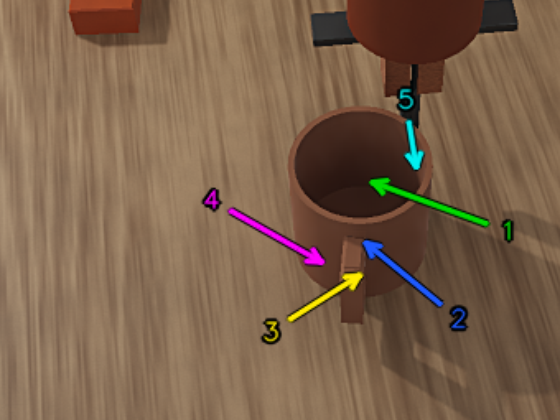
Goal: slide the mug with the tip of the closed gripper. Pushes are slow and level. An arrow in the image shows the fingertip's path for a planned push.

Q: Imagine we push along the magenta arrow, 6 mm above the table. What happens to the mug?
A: It slides, and turns counterclockwise by about 20° (seen from above).
